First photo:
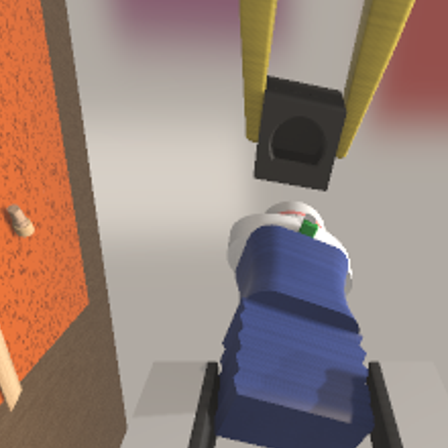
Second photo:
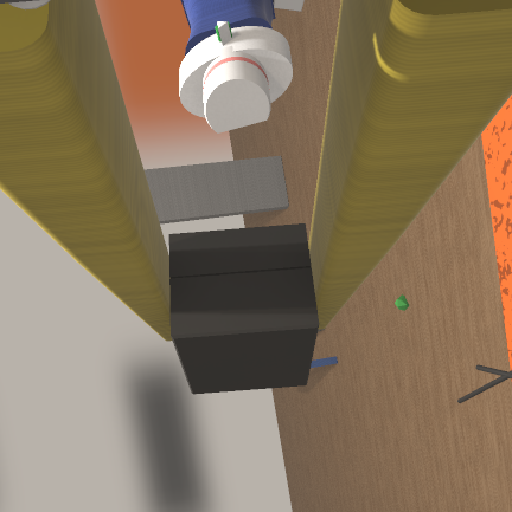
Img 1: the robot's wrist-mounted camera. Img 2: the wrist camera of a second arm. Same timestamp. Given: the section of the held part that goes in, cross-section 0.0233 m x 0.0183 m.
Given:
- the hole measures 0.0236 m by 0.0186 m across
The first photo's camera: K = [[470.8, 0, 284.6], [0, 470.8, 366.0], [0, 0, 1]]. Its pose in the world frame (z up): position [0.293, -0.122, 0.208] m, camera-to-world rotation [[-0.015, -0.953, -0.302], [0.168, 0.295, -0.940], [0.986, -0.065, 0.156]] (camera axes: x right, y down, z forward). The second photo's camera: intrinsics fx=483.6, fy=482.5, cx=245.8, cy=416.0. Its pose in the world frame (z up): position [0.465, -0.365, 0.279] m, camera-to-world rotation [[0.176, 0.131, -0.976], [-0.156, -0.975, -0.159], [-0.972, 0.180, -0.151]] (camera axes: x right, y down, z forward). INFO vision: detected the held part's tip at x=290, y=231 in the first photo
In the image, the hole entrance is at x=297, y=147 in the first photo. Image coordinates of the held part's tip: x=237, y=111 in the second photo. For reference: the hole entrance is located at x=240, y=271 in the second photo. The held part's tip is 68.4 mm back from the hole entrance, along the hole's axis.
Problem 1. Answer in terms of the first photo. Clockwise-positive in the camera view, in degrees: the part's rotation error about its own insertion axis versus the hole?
12°

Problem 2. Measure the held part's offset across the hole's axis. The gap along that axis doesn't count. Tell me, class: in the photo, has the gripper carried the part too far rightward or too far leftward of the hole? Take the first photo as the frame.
It has carried it too far leftward.
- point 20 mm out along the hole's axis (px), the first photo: x=298, y=166
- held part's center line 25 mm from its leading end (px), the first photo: x=291, y=273
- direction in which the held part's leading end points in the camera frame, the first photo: [0.00, -0.72, 0.70]
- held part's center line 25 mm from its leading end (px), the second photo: x=233, y=61
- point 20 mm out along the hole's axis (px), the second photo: x=236, y=216
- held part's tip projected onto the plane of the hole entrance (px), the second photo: x=251, y=276
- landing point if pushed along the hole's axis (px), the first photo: x=289, y=152

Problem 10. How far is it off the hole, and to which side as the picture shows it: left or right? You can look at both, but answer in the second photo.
3.2 mm to the right

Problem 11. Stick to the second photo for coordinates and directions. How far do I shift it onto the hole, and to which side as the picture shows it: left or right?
3.2 mm to the left
